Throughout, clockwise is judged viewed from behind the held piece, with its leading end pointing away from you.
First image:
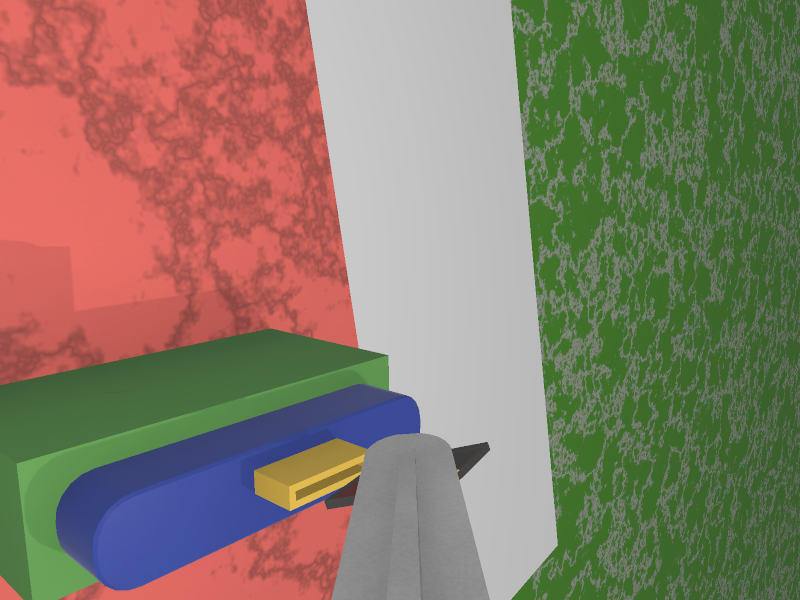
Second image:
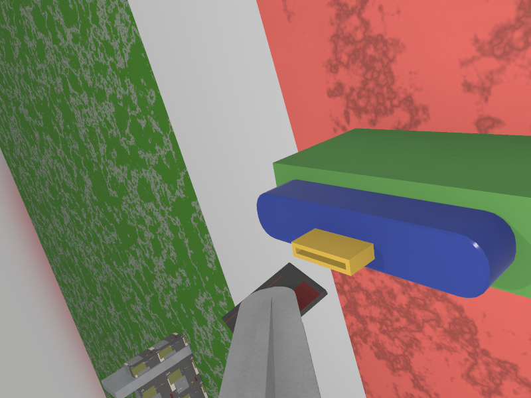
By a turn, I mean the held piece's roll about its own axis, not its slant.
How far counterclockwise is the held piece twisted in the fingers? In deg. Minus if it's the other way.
-8.0
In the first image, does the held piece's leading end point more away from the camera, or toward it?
away
